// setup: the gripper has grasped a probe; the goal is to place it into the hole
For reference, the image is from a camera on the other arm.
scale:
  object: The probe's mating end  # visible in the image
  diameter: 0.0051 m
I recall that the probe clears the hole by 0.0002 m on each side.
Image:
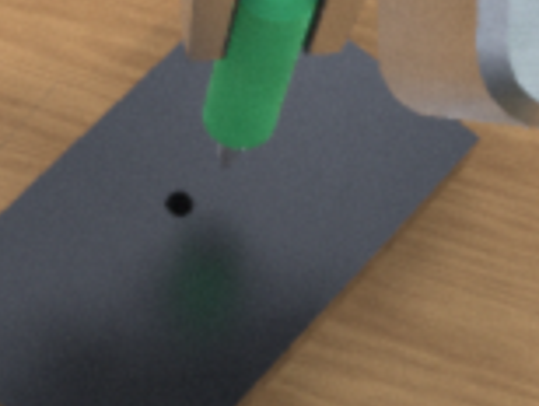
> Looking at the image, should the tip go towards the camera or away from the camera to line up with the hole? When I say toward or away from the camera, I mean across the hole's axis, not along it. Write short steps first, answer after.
Tip at (224, 168), hole at (179, 203)
Gap along the axis ≈ 9.3 mm
Pushed straight in, it lands at (219, 191)
Its miss has a component of 19.5 px away from the camera
Scale that way ≈ 4.61 px/mm
Offset = 19.5 / 4.61 = 4.2 mm
Answer: towards

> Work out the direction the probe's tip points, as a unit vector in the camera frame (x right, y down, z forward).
[-0.08, 0.42, 0.90]

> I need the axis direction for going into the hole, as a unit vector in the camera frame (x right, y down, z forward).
[-0.04, 0.38, 0.93]

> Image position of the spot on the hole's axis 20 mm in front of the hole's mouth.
(188, 153)

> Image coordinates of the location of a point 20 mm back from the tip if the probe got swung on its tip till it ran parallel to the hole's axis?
(236, 114)
